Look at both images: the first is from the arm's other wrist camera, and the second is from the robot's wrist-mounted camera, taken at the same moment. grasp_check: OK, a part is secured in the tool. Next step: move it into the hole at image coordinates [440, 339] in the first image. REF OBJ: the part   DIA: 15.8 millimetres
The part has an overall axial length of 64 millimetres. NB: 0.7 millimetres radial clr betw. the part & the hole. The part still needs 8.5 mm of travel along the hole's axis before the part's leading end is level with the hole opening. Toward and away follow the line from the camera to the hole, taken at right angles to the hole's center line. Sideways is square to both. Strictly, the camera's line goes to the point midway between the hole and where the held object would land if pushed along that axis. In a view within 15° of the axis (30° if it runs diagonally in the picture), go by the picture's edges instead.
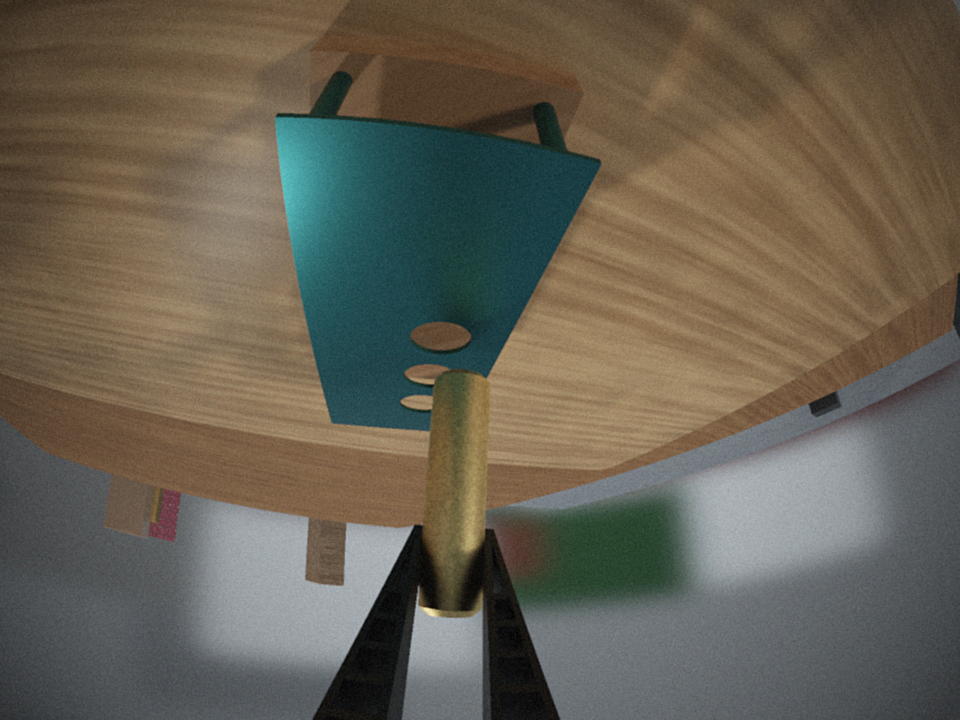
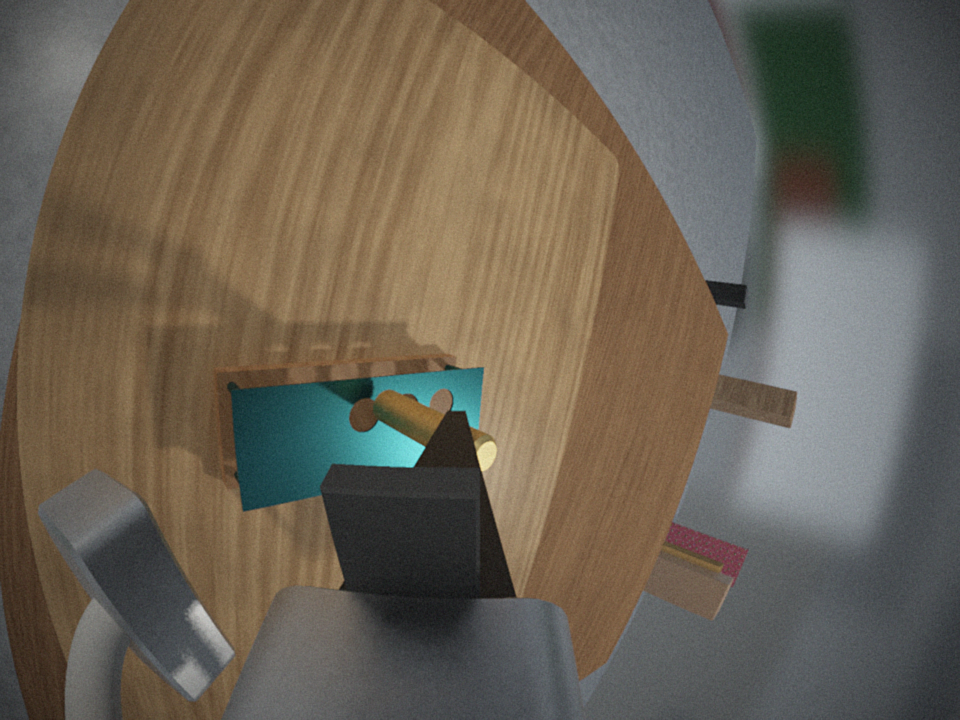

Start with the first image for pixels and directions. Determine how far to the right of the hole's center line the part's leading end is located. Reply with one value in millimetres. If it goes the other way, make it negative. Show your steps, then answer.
Tip at (462, 377), hole at (440, 339)
Gap along the axis ≈ 8.5 mm
Pushed straight in, it lands at (462, 351)
Its miss has a component of 22.1 px to the right
Scale that way ≈ 3.51 px/mm
Offset = 22.1 / 3.51 = 6.3 mm
=> 6.3
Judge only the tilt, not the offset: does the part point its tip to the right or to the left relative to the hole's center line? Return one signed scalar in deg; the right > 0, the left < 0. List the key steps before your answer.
Tip at (462, 377)
50 mm back along its center line: (452, 559)
If it were straight, that would be at (463, 560)
The difference has a component of 11.6 px to the left
At about 4.05 px/mm, that's 11.6 / 4.05 = 2.9 mm
Its tail end leans asin(2.9 / 50) = 3° that way, so its tip points to the right
=> 3
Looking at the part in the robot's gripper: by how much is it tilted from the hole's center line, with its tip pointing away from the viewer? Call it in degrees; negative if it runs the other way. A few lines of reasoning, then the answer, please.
If it were straight, the part would be seen about 64° from end-on
It's seen about 66° from end-on
Its tail end leans 66 - 64 = 2° away from the viewer, so its tip points toward the viewer
=> -2
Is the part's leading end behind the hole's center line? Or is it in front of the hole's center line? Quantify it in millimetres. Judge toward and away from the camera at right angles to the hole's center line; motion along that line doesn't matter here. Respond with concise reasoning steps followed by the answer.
The first image: tip at (462, 377), hole at (440, 339)
The second image: tip at (384, 404), hole at (364, 415)
Let g be the gap along the axis, d the offset away from the first image's camera, and s the offset to the right in the first image
s ≈ 6.3 mm
In the first image it looks 10.7 mm out along the axis: 0.85 g + 0.52 d - 0.02 s = 10.7
In the second image it looks -9.2 mm across the axis (down is positive): -0.68 d - 0.74 s = -9.2
Solving: g = 8.7 mm, d = 6.7 mm
=> behind, 6.7 mm
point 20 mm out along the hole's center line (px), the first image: (438, 406)
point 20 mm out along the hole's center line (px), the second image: (386, 428)
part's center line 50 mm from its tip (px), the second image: (458, 443)
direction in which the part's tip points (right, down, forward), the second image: [-0.73, -0.23, 0.65]
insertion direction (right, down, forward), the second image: [-0.69, -0.18, 0.70]
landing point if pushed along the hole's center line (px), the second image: (375, 399)
